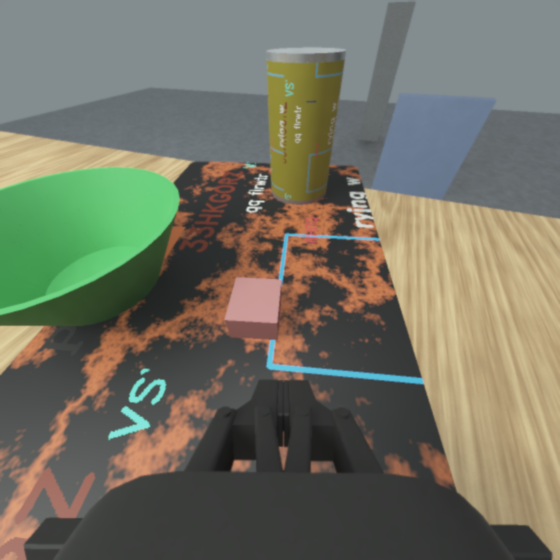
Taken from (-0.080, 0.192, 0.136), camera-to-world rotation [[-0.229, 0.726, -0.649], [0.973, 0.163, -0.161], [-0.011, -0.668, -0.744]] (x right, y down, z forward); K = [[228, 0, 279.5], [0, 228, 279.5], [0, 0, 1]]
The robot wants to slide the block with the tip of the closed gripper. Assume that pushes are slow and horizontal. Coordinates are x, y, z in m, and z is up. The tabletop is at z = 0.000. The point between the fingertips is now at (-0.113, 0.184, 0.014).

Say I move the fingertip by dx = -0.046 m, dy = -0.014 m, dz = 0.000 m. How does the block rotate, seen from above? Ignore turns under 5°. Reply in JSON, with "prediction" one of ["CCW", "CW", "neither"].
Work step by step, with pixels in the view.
The push goes from (283, 393) to (277, 312).
In the view, it goes mostly up.
The center of mass is at (256, 307).
The push's line passes right of the center of mass.
Pushing up, right of the center of mass, turns it counterclockwise.
Answer: {"prediction": "CCW"}

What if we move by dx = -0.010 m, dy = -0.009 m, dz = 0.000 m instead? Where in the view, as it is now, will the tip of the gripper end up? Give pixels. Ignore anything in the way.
(271, 369)

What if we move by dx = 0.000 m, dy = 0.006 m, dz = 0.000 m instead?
(294, 396)
